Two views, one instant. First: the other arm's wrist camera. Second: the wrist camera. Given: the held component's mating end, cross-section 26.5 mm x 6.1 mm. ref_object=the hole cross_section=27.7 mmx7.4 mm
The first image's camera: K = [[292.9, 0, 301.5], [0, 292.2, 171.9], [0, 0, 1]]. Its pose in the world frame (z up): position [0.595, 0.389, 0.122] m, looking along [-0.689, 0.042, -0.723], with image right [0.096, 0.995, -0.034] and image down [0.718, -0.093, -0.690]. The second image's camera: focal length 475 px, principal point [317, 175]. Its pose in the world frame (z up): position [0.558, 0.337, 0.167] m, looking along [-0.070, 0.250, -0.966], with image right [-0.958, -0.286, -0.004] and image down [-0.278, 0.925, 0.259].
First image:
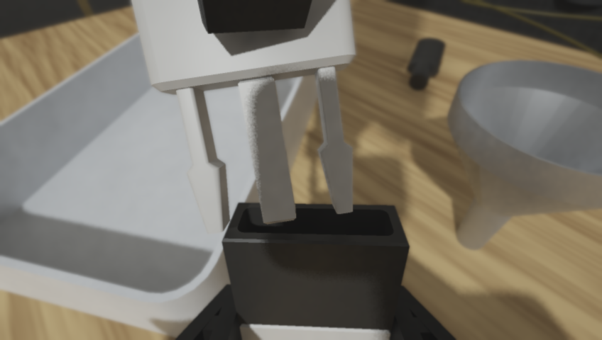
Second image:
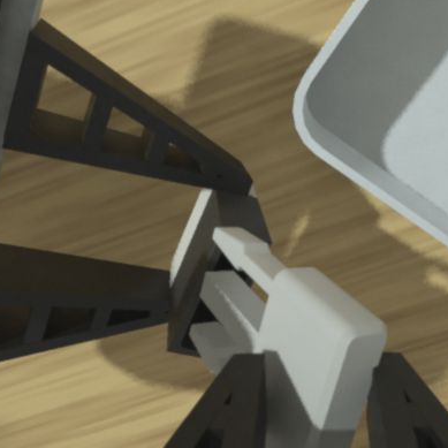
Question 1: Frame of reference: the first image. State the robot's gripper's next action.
Tilt the held component's rear end 6.8° right and 19.7° toward the camera, pivoting on its tip. Twist it 7.2° clockwise, as seen from its rear end. Shift the held component 0.60 cm right and 0.26 cm away from the camera. Then push it straight in.
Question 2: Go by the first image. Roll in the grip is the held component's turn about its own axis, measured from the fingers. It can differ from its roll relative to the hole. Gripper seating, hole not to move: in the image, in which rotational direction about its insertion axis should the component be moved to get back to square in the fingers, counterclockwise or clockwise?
Counterclockwise
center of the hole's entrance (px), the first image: [314, 220]
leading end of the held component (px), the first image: [280, 217]
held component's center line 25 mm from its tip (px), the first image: [255, 65]
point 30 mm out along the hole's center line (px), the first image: [315, 44]
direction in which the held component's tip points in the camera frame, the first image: [0.15, 0.97, 0.18]
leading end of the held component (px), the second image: [215, 282]
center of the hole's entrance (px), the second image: [218, 299]
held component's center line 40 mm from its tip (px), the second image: [336, 421]
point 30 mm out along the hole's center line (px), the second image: [231, 413]
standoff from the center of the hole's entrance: 0.32 cm
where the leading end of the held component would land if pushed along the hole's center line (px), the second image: [214, 273]
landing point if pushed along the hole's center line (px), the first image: [281, 231]
